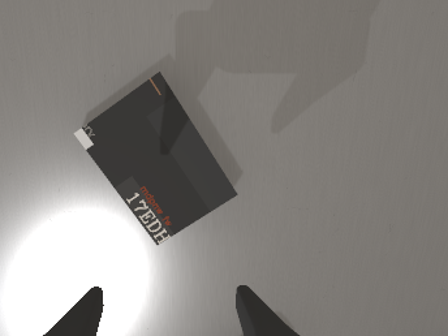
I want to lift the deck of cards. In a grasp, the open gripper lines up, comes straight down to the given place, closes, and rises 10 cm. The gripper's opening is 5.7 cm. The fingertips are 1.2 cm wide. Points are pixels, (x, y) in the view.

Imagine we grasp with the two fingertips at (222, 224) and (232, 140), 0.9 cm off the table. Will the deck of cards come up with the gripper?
No
